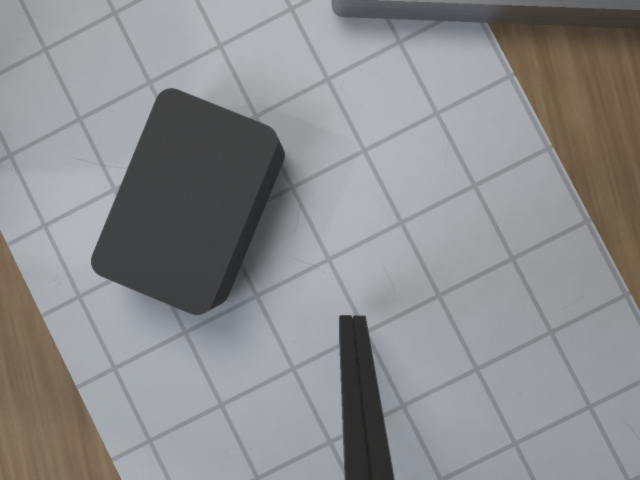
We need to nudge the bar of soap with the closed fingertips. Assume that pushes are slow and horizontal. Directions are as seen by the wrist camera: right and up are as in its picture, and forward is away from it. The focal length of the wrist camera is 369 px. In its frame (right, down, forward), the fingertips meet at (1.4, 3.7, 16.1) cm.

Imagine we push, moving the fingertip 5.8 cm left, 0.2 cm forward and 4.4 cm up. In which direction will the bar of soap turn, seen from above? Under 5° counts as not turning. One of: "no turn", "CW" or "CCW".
no turn

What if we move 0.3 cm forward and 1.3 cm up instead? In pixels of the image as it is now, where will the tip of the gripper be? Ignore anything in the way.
(350, 294)

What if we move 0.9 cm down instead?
(352, 345)
